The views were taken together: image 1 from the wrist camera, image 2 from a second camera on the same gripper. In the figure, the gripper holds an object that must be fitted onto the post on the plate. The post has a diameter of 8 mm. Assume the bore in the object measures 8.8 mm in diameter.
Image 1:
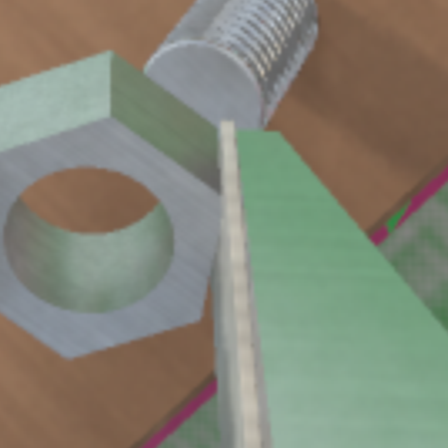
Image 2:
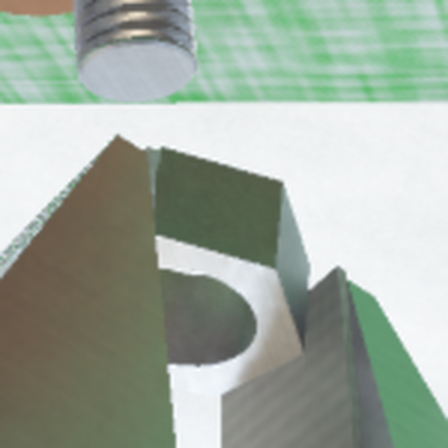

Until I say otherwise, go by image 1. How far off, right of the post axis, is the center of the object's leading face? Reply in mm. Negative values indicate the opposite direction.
-3.4

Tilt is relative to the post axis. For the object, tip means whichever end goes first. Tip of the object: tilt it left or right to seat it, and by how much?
Right by 19°

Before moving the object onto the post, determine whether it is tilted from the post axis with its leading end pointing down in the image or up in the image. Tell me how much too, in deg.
Up, 7°

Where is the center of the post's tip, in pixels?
[200, 102]

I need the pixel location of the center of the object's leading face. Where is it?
[90, 165]

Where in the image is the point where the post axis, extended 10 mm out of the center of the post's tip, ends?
[148, 176]

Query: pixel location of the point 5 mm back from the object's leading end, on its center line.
[89, 220]

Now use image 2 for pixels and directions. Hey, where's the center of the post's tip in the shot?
[137, 74]

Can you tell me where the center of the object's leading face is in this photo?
[194, 227]

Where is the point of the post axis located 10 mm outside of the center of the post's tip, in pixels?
[148, 219]

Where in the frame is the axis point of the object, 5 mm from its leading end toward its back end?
[184, 293]

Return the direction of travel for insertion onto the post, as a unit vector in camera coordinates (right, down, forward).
[-0.05, -0.79, 0.61]

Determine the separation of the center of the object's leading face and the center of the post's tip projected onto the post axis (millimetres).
9.8 mm

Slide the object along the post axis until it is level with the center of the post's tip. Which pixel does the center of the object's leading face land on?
[181, 85]

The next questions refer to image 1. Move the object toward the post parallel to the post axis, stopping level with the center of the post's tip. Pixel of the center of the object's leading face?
[145, 95]

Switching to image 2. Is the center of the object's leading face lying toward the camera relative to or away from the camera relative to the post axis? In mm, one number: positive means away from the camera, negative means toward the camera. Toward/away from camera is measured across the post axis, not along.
+2.0
